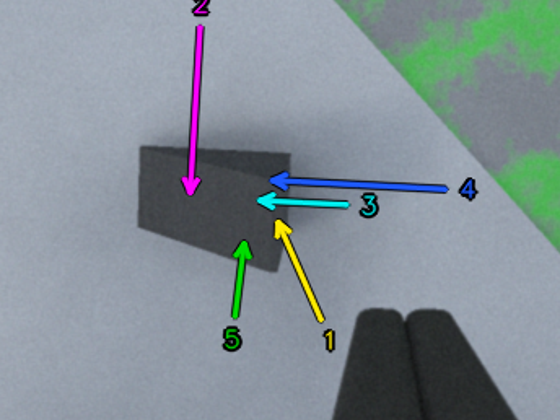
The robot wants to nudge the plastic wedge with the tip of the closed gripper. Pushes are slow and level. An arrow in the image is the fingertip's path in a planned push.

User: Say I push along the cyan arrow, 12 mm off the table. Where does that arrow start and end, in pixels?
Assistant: From [346, 204] to [260, 200]

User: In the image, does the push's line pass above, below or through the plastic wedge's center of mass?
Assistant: Through it

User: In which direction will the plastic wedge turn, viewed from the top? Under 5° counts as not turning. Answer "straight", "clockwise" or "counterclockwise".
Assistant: straight
